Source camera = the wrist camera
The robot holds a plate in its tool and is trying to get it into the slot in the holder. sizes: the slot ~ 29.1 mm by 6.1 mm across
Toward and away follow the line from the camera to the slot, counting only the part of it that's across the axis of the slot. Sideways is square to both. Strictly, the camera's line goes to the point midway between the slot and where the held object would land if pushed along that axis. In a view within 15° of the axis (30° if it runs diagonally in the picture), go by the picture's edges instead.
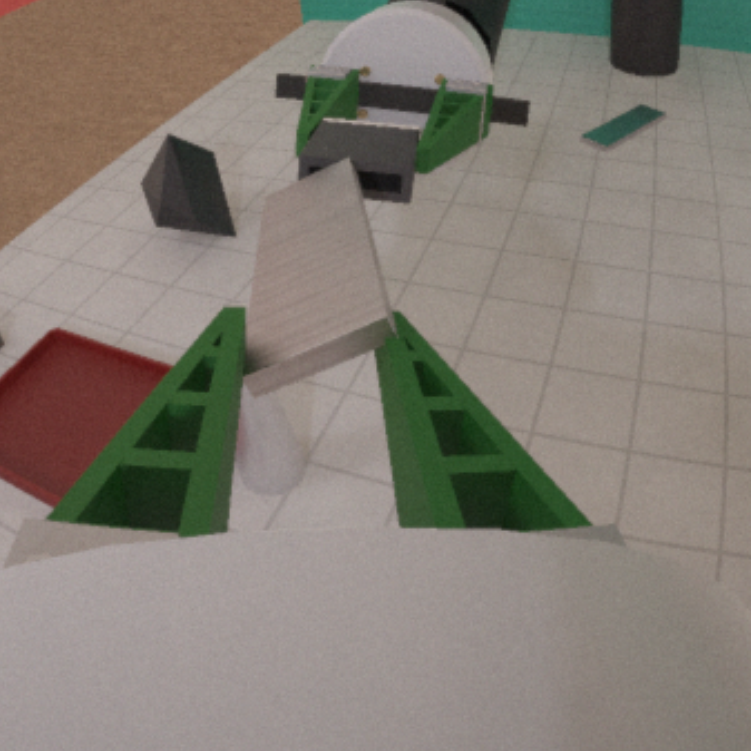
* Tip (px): (310, 184)
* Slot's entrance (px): (354, 179)
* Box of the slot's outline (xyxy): [307, 165, 402, 193]
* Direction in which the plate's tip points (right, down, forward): [-0.03, -0.34, 0.94]
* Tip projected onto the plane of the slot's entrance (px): (312, 180)
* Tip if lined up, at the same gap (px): (353, 184)
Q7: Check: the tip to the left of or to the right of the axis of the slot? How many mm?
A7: Left, 11.7 mm
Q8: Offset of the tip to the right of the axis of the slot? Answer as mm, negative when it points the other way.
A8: -11.7
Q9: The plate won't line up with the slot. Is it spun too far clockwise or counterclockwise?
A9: It's spun 28° too far counterclockwise.
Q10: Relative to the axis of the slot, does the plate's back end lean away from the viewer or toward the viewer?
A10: Toward
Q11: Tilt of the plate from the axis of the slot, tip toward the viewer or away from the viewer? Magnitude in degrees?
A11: Away, 7°
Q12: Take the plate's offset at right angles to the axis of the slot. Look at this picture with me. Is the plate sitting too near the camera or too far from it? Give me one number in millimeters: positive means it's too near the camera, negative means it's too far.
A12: -6.0 mm
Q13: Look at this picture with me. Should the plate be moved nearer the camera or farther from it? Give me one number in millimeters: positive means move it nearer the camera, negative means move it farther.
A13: +6.0 mm
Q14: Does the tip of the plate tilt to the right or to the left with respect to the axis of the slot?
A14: Left
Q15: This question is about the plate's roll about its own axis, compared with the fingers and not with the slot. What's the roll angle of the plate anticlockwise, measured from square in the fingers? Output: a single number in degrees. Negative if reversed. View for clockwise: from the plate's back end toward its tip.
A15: 28
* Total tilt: 12°
